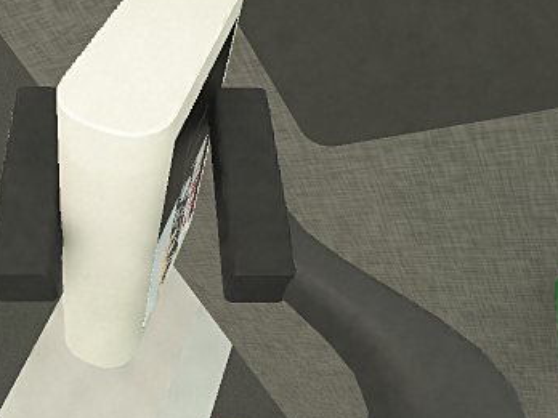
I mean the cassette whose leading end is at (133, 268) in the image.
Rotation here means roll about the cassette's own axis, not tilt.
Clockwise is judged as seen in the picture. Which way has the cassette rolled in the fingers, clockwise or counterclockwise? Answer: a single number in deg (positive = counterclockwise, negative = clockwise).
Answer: -22
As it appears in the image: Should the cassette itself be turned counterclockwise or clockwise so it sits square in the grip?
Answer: Counterclockwise
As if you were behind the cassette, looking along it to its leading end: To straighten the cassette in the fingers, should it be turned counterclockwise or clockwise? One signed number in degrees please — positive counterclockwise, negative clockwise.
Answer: 22
